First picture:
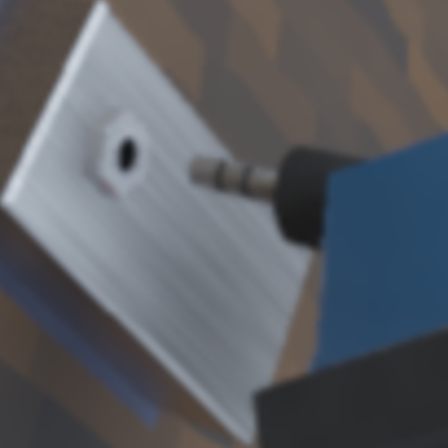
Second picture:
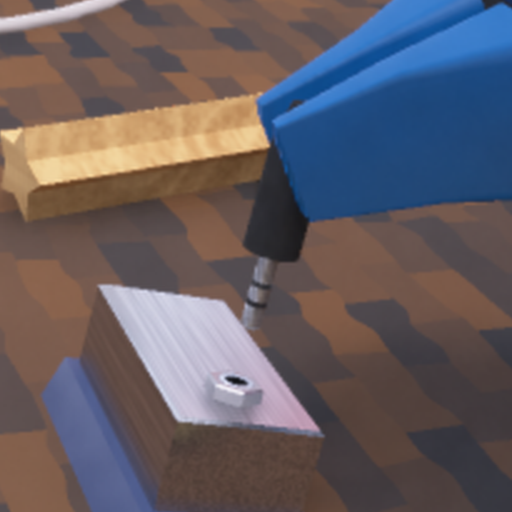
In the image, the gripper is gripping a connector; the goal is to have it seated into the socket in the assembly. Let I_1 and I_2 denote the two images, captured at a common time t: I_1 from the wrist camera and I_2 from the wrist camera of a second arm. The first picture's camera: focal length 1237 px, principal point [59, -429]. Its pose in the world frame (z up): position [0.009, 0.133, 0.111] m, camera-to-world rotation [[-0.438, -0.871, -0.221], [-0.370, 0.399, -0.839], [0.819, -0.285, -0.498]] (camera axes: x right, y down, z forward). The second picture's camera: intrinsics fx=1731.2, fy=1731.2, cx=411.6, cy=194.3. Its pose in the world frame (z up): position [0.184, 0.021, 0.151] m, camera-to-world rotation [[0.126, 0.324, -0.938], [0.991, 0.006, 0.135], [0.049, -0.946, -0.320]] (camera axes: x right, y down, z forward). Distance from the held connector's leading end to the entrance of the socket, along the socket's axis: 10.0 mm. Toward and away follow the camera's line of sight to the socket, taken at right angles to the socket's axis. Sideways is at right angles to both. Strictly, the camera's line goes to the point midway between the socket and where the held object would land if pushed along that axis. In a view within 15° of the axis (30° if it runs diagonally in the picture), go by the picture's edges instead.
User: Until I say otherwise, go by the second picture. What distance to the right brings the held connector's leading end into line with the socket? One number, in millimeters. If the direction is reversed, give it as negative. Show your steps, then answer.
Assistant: Leading end at [249, 327], socket at [236, 381]
Gap along the axis ≈ 10.0 mm
Pushed straight in, it lands at [234, 380]
Its miss has a component of 1.3 px to the left
Scale that way ≈ 5.81 px/mm
Offset = 1.3 / 5.81 = 0.2 mm
Answer: 0.2
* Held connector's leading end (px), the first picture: [193, 169]
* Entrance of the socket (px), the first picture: [126, 155]
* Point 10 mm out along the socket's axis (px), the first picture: [192, 171]
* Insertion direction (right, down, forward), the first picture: [-0.73, 0.13, 0.67]
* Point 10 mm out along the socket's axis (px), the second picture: [251, 327]
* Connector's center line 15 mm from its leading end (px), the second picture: [272, 246]
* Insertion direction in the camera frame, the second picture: [-0.28, 0.94, 0.22]
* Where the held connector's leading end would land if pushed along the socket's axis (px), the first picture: [127, 153]
